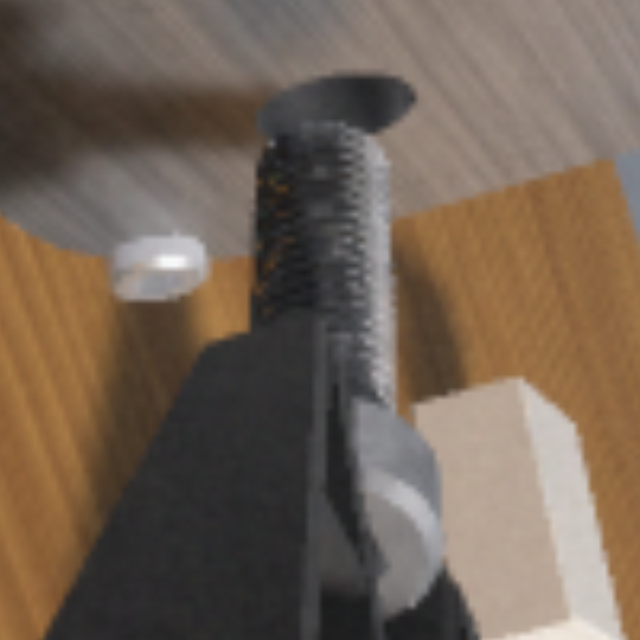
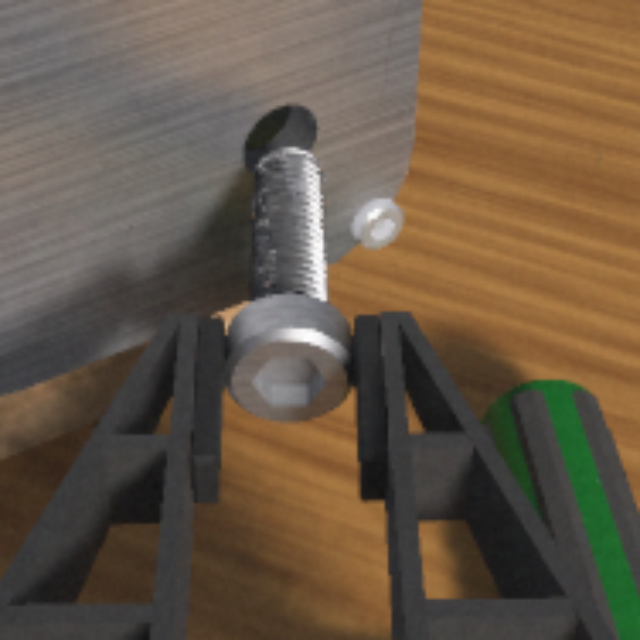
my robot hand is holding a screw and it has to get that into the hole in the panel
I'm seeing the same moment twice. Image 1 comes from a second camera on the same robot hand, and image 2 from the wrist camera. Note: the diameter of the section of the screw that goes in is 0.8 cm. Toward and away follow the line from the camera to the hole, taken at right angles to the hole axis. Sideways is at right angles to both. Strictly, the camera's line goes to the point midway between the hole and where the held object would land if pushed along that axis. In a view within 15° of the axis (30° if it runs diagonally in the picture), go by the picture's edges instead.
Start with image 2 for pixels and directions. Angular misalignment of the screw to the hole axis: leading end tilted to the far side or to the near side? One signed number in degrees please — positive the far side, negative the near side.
18

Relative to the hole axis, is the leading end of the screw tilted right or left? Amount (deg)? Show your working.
Leading end at (289, 174)
30 mm back along its center line: (289, 368)
If it were straight, that would be at (444, 341)
The difference has a component of 130.0 px left
At about 10.47 px/mm, that's 130.0 / 10.47 = 12.4 mm
Its tail end leans asin(12.4 / 30) = 24° that way, so its leading end points right
So: 24° right
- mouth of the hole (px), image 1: (335, 110)
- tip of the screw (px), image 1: (322, 173)
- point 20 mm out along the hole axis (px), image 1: (394, 426)
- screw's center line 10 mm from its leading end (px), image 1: (321, 282)
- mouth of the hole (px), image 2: (280, 141)
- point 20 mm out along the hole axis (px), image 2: (377, 243)
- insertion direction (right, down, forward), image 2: [-0.53, -0.54, 0.66]
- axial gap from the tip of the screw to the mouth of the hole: 4.3 mm
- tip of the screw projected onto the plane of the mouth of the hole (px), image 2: (269, 153)
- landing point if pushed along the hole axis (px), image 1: (310, 106)

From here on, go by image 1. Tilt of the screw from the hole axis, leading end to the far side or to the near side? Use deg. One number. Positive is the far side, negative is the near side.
29

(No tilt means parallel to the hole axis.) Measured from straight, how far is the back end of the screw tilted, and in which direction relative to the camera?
29°, toward the camera

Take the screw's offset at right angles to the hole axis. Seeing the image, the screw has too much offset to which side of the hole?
The left
